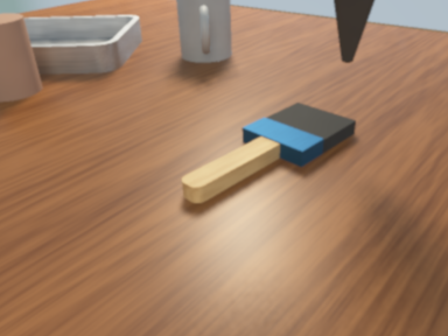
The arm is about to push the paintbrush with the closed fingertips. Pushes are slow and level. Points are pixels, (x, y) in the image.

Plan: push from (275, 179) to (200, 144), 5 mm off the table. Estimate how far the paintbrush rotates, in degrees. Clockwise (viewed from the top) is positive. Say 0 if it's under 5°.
42
